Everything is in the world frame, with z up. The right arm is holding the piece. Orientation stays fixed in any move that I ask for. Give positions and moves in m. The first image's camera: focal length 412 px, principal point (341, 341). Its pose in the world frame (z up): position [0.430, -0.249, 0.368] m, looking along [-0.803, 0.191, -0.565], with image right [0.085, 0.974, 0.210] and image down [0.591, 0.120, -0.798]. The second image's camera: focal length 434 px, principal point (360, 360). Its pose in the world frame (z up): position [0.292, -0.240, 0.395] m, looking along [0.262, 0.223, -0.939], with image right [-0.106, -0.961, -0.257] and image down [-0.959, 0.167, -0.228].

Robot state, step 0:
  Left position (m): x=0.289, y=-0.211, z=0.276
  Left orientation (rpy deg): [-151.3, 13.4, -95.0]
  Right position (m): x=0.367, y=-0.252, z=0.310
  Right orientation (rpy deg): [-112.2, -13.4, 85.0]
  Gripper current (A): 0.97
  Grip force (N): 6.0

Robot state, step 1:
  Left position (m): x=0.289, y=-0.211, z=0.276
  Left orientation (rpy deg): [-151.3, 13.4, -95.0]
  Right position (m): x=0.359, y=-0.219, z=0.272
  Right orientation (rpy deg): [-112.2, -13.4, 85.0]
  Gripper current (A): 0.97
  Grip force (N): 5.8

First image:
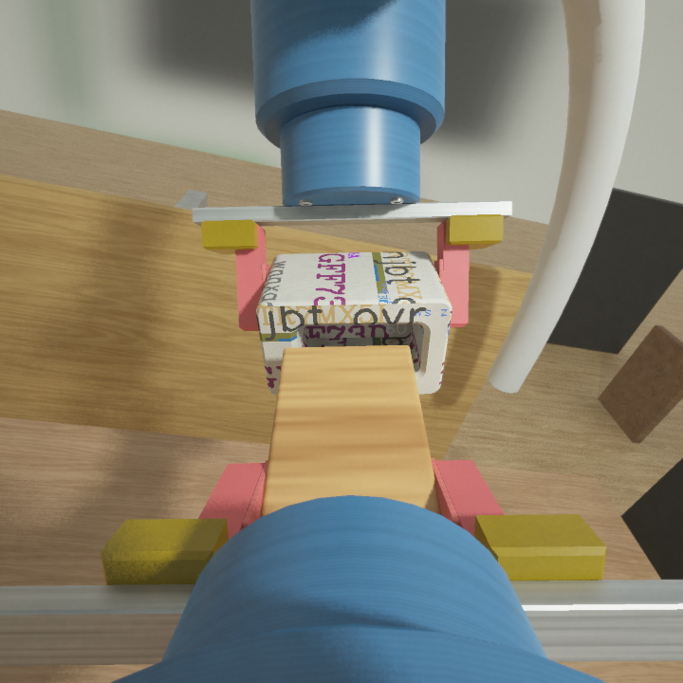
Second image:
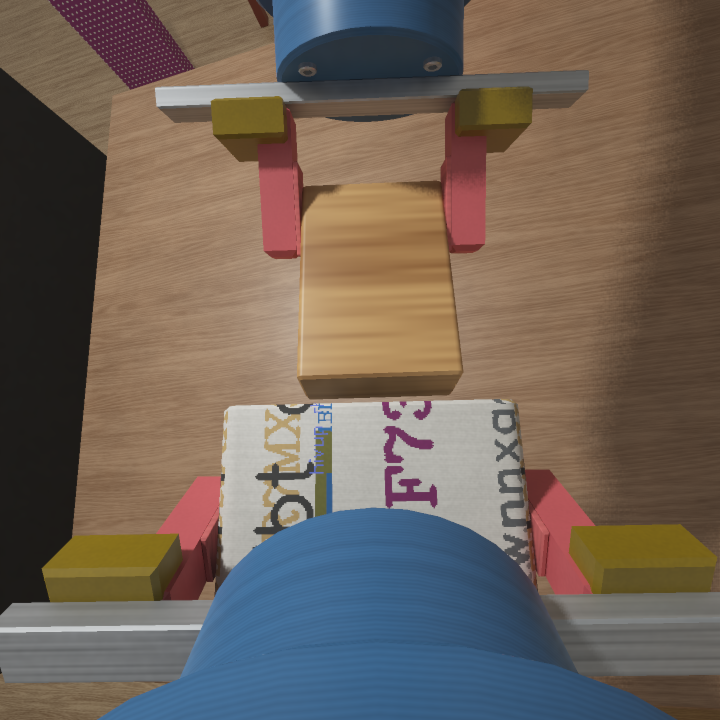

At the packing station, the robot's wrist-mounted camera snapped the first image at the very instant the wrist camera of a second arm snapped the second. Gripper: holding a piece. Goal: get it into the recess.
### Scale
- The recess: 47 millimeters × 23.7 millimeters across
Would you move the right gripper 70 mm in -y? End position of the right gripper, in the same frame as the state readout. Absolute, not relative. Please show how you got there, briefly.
Now at x=0.359, y=-0.219, z=0.272
Move by x=0.000, y=-0.070, z=0.000
x: 0.359 + 0.000 = 0.359
y: -0.219 - 0.070 = -0.289
z: 0.272 + 0.000 = 0.272
So: x=0.359, y=-0.289, z=0.272
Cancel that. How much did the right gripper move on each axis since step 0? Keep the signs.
x=-0.008, y=0.033, z=-0.038
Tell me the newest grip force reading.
5.8 N
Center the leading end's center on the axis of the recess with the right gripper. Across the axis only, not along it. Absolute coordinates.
x=0.359, y=-0.214, z=0.273
